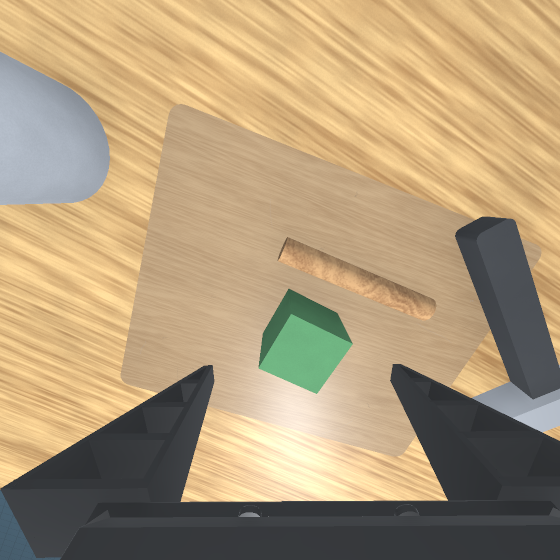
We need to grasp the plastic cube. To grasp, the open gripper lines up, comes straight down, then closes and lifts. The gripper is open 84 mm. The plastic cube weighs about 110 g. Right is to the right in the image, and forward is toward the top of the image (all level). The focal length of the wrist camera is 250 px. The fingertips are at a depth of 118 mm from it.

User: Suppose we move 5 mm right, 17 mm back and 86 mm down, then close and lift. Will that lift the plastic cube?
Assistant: Yes.

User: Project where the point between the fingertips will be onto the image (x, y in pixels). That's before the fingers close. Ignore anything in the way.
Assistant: (299, 320)

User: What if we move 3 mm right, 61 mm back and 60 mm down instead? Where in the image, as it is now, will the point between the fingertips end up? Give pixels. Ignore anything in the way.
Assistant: (297, 386)

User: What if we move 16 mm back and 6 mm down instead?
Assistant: (300, 390)

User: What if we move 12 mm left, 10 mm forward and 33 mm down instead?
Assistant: (276, 320)

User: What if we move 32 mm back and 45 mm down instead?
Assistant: (295, 368)
